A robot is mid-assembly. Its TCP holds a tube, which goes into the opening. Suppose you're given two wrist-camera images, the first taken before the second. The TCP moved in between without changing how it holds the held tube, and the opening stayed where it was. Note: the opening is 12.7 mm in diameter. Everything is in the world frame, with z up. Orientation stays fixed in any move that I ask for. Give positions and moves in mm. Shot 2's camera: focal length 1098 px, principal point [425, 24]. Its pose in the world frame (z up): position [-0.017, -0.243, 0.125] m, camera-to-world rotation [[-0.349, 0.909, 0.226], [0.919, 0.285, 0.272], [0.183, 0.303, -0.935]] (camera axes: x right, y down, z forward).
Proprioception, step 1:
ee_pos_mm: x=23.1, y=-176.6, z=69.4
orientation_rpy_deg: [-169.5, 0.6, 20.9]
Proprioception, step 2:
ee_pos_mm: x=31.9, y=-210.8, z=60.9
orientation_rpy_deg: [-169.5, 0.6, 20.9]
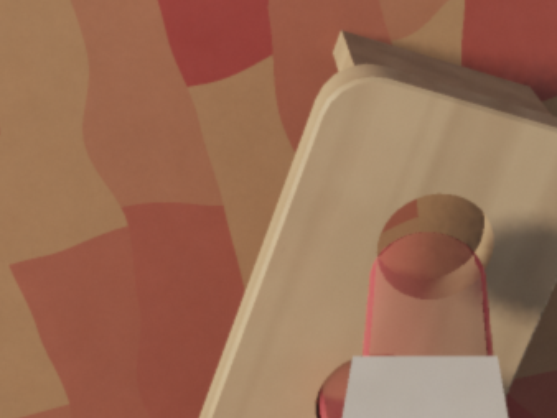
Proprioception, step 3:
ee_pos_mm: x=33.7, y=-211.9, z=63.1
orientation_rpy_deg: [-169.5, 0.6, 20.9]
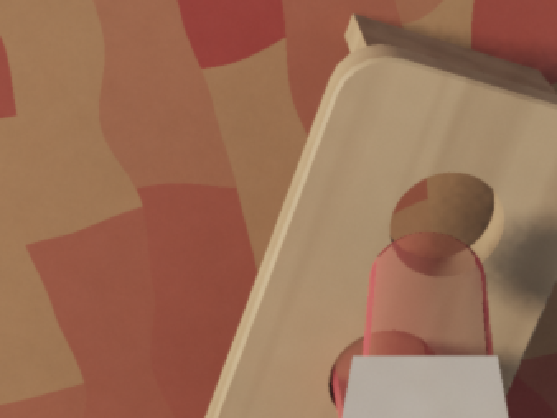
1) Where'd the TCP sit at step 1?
x=23.1, y=-176.6, z=69.4

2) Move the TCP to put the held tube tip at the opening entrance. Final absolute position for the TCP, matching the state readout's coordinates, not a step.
x=31.8, y=-208.4, z=53.6
